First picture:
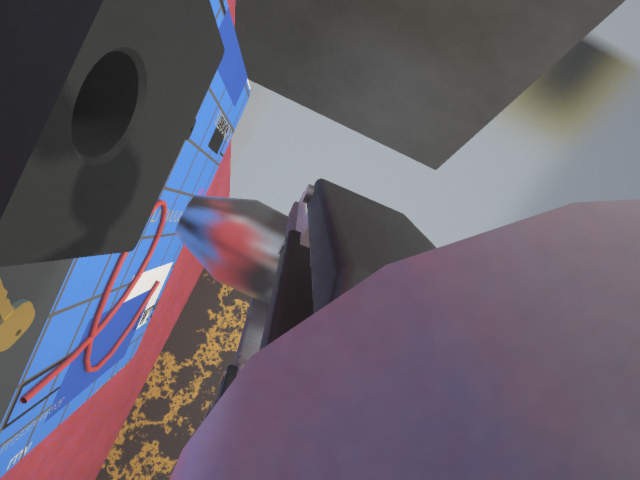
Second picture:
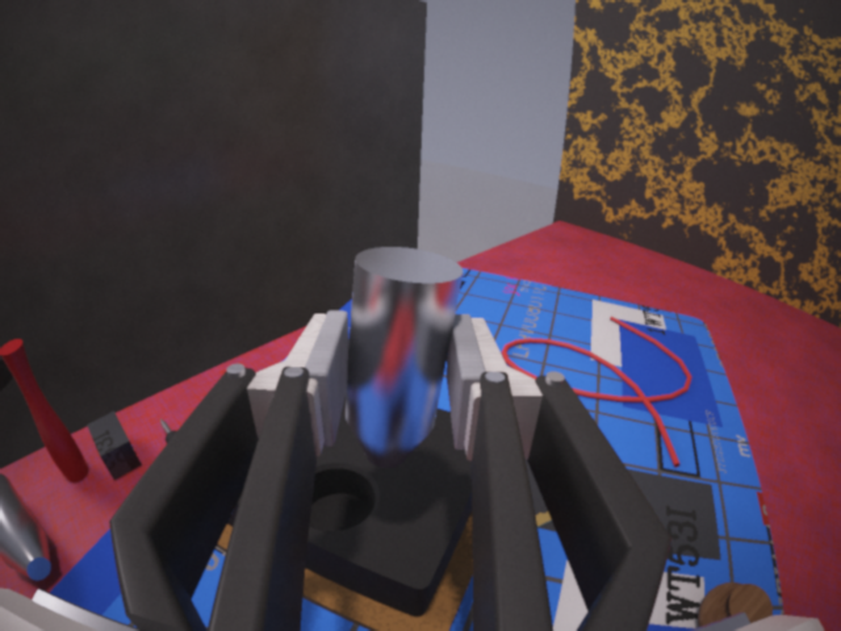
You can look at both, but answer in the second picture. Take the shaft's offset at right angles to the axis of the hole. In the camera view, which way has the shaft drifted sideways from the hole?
To the right

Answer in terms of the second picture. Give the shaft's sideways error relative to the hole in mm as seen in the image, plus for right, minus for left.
+21.7 mm

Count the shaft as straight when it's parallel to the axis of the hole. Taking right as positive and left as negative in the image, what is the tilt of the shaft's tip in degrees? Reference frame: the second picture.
-6°

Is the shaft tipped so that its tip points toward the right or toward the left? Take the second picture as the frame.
Its tip points toward the left.

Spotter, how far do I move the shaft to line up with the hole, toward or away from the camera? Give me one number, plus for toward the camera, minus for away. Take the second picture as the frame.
-6.2 mm

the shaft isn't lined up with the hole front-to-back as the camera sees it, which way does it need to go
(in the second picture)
back, away from the camera

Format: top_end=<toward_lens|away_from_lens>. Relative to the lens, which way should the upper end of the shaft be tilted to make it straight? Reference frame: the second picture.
top_end=toward_lens

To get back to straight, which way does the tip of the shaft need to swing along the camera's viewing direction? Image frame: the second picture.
Away from the camera
